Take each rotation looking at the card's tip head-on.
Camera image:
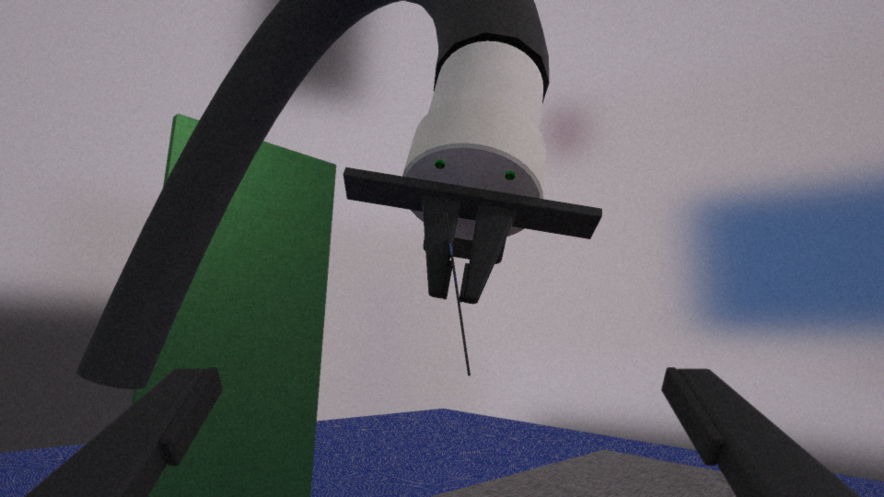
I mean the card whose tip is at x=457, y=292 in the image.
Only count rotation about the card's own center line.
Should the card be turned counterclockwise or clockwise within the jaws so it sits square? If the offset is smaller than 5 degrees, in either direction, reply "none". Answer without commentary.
clockwise
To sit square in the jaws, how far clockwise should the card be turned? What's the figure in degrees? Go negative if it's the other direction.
+18
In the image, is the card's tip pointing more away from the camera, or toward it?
toward
